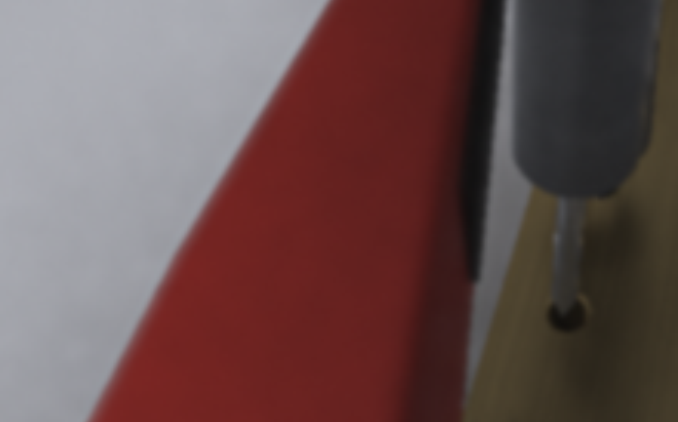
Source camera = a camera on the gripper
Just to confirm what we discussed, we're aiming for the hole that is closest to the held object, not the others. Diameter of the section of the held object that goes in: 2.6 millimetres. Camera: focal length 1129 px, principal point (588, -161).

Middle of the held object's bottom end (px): (562, 313)
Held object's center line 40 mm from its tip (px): (581, 73)
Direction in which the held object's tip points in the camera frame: [-0.05, 0.77, 0.64]
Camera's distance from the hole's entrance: 13.2 cm
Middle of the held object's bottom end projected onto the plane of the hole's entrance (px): (563, 326)
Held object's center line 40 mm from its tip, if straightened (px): (559, 71)
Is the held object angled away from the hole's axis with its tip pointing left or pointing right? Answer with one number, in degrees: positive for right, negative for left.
-2.5
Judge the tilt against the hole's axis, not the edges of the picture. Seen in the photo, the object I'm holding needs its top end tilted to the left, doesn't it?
Yes
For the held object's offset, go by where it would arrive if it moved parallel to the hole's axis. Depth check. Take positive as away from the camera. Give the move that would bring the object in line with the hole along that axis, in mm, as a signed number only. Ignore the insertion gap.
+1.6
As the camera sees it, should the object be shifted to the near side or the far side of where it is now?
the far side
